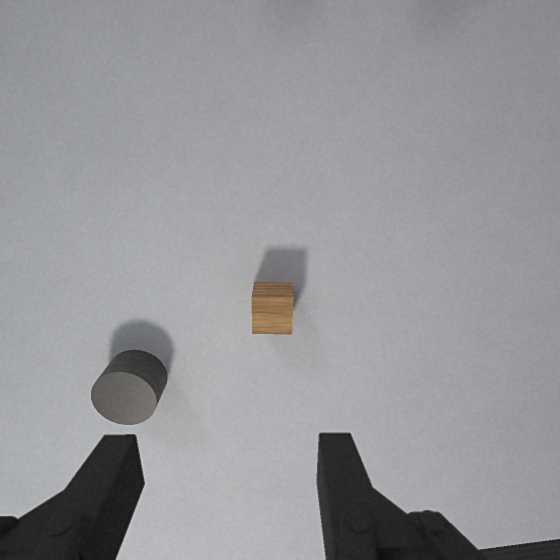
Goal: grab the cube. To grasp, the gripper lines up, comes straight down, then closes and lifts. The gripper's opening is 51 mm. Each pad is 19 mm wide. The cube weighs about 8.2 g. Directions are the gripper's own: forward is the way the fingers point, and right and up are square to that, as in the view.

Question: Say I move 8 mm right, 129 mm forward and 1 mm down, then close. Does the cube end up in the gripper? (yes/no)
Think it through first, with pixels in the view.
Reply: Open fingertips: (226, 291) and (308, 290)
Their height above the table: 6 mm
Way in: clear.
The fingers overlap it by 18 mm from their tips.
Width at the pads: 23 mm
Once gripped, the pads press on it head-on.
Weight: about 8.2 g
Center of mass: (272, 307), 8 mm horizontally from the middle of where it's gripped
The pads can hold that.
Answer: yes
